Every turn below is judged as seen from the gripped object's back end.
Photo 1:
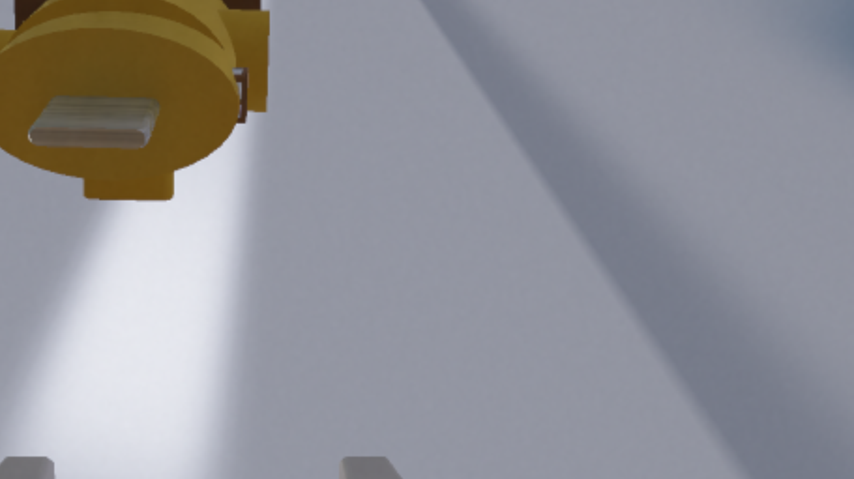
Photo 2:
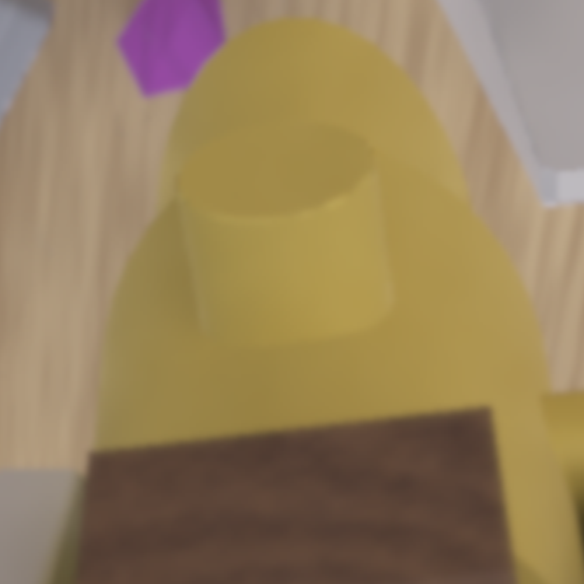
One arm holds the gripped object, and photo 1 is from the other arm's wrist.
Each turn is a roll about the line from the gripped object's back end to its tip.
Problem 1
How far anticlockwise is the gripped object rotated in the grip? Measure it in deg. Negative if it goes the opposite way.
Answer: 6
